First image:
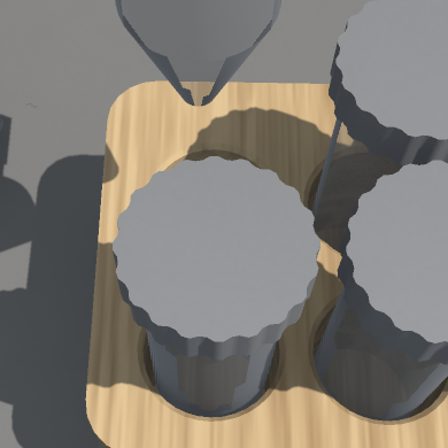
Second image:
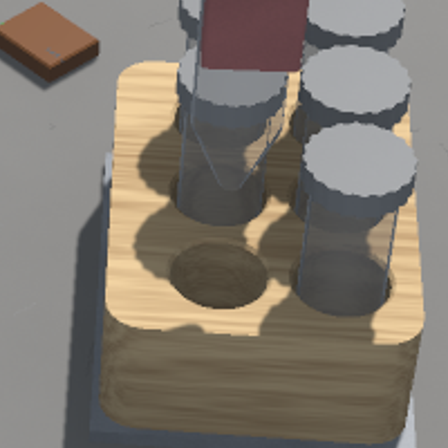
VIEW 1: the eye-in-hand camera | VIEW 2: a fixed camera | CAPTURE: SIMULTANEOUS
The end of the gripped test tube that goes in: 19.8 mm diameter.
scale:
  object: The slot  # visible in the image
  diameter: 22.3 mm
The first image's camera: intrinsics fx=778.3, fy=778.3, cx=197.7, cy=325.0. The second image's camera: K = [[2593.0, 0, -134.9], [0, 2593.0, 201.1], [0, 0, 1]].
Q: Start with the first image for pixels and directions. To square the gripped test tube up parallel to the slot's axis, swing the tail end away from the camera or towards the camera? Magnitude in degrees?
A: 0.0°
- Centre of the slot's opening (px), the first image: x=213, y=200
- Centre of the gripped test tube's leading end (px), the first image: x=198, y=91
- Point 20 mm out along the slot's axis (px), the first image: x=216, y=132
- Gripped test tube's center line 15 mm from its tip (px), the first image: x=198, y=12
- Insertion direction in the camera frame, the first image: [0.00, 0.37, 0.93]
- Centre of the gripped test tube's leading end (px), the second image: x=230, y=183
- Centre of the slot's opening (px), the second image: x=219, y=272
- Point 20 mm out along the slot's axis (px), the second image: x=226, y=207
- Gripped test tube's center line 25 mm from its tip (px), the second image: x=239, y=95
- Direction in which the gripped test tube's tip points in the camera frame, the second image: [0.02, 0.75, 0.67]
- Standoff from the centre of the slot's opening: 29.6 mm
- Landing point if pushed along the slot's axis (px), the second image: x=220, y=280
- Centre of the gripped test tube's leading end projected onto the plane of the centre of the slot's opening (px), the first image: x=198, y=201

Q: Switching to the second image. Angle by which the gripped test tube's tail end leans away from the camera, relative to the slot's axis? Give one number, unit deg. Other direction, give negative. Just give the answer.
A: 0.0

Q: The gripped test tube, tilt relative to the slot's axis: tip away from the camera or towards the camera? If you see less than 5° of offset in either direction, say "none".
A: none
